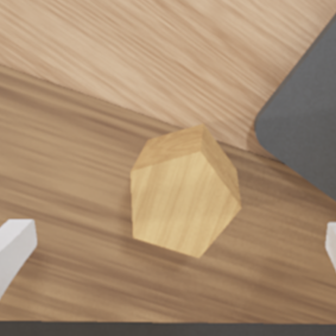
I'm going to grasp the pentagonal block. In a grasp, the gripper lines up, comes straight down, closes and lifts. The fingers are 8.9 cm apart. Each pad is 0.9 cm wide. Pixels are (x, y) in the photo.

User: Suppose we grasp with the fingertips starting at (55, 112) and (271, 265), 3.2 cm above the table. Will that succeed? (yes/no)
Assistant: yes
